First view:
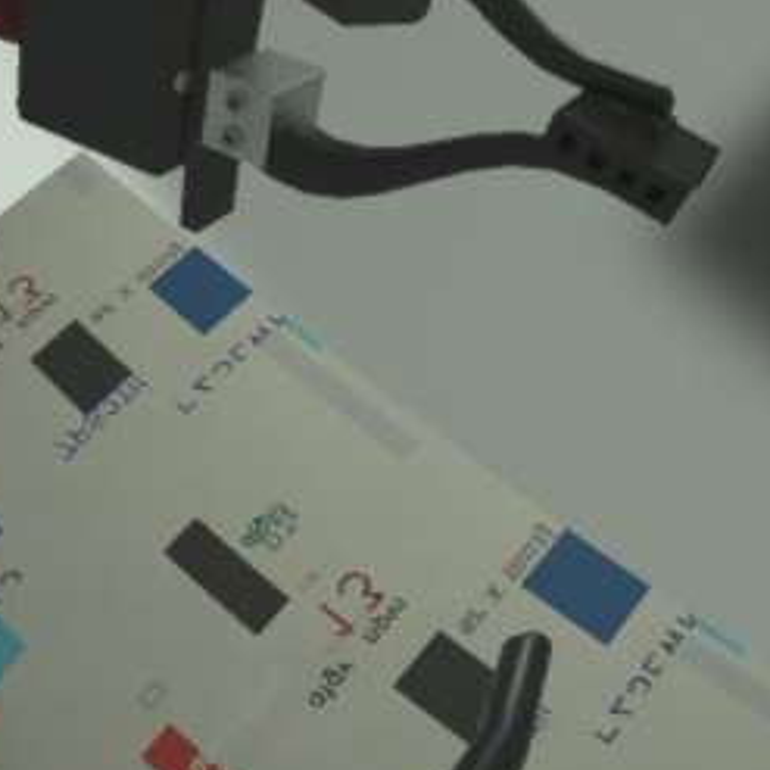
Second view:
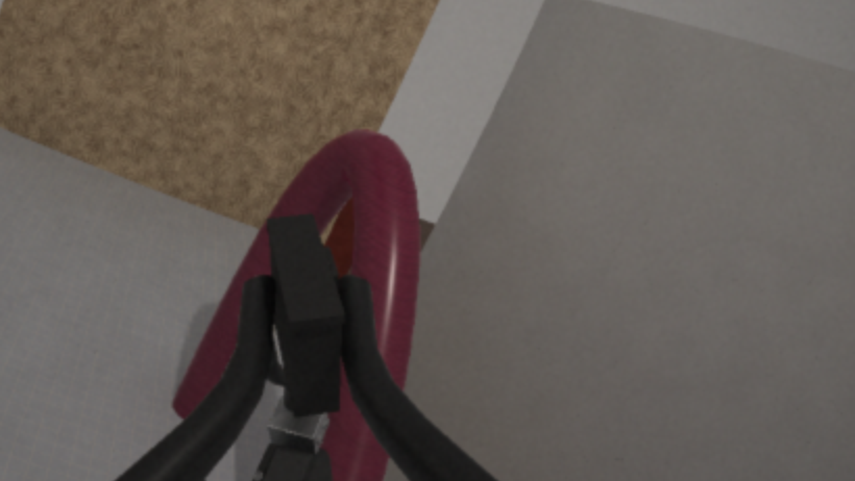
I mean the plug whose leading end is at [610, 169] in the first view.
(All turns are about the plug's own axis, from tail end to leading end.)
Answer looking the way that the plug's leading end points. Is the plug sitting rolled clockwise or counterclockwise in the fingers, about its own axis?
counterclockwise

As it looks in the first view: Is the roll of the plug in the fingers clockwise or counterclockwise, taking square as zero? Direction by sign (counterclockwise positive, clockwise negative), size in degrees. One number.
-10

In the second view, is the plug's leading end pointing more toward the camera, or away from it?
away

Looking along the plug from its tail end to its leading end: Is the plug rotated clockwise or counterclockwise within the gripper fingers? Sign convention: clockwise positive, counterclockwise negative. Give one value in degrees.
-10
